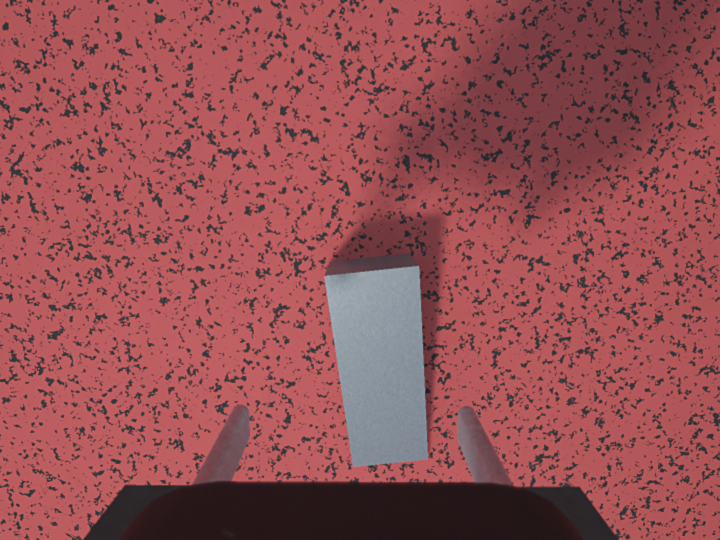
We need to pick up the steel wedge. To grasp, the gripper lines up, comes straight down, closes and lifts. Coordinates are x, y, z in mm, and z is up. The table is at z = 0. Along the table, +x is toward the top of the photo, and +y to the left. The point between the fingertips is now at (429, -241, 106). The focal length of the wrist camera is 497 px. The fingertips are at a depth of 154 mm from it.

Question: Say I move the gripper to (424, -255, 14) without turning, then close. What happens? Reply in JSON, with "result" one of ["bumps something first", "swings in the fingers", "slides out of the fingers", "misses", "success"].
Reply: {"result": "success"}
